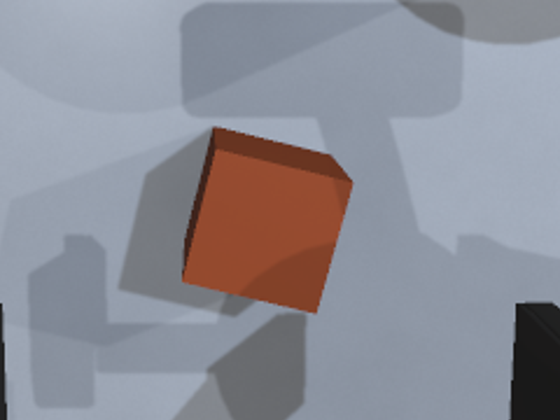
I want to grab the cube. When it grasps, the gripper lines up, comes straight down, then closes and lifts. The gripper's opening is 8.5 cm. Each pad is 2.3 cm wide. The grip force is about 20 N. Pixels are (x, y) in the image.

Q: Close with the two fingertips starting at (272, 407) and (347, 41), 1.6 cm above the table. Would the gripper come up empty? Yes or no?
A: No
